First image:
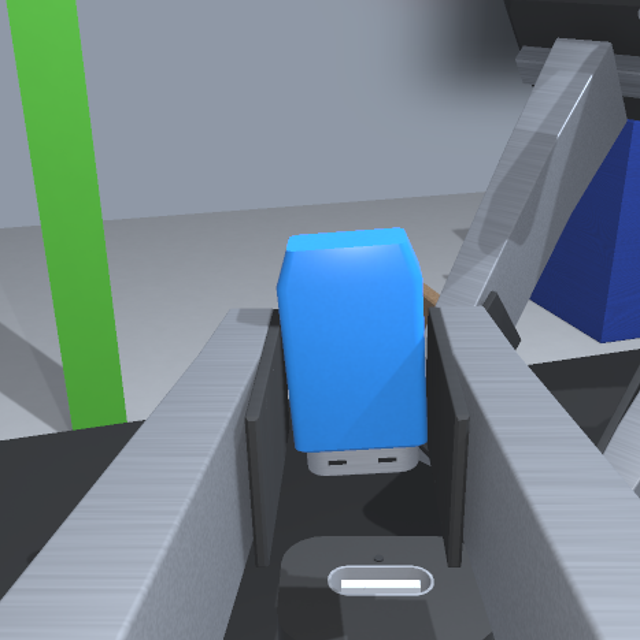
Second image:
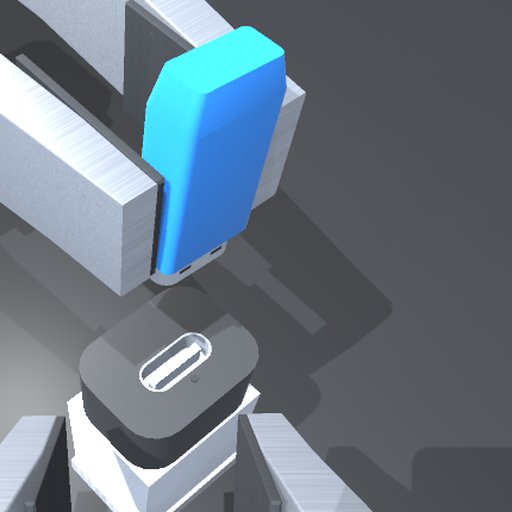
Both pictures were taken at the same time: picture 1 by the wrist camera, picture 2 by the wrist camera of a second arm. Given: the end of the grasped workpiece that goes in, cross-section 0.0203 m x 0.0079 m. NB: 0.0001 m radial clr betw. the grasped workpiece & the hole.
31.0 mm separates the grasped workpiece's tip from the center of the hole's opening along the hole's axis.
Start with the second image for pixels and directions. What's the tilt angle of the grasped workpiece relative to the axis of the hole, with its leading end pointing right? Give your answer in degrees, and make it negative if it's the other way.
-2

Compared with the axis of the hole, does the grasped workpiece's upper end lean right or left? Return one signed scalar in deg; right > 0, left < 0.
2

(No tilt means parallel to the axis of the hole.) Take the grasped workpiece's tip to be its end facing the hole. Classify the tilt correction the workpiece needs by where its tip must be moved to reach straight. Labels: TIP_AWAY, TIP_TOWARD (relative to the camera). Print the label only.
TIP_AWAY

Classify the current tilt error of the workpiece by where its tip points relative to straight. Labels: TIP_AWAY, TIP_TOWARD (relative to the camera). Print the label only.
TIP_TOWARD

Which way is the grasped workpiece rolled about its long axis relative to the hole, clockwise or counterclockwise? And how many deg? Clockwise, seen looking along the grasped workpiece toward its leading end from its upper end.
Clockwise, 1 degree

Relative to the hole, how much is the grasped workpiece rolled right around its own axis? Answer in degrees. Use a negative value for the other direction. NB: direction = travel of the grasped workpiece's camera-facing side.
-1

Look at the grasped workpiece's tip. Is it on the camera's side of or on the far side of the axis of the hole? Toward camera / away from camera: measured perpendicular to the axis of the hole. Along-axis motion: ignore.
Far side

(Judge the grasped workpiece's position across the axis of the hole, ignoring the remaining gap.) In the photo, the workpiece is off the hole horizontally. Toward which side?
The left side

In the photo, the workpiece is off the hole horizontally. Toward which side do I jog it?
The right side
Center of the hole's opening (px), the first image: (380, 580)
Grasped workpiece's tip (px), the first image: (363, 463)
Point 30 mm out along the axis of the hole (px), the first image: (384, 454)
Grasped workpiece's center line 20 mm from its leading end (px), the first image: (355, 365)
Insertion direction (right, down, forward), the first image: [0.00, 0.91, 0.41]
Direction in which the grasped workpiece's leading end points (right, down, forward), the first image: [0.08, 0.90, 0.42]
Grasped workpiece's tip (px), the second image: (186, 258)
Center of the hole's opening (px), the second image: (175, 361)
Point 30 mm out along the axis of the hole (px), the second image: (187, 286)
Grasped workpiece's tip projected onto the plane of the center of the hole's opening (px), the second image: (174, 340)
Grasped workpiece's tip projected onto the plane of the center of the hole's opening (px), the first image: (360, 596)
